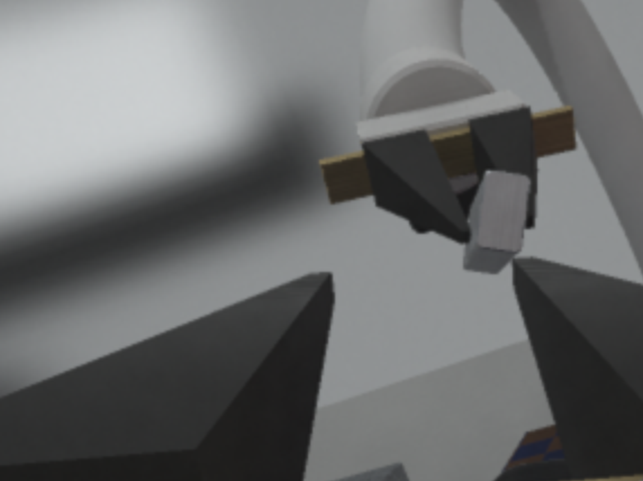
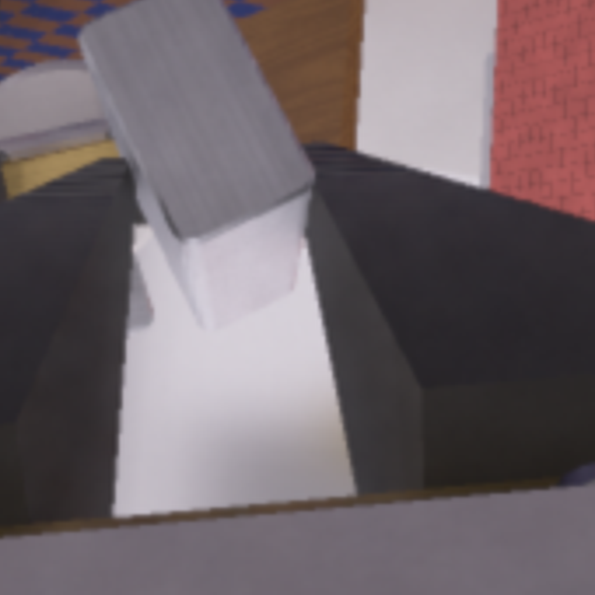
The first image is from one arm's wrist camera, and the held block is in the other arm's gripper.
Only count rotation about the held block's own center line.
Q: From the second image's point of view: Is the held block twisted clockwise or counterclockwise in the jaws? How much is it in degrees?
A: 21.9° counterclockwise

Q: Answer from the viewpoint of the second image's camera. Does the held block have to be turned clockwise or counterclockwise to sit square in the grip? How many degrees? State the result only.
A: 21.9° clockwise

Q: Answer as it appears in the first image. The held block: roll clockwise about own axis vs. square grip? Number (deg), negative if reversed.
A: 21.9

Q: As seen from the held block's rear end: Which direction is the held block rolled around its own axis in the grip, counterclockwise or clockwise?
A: Counterclockwise
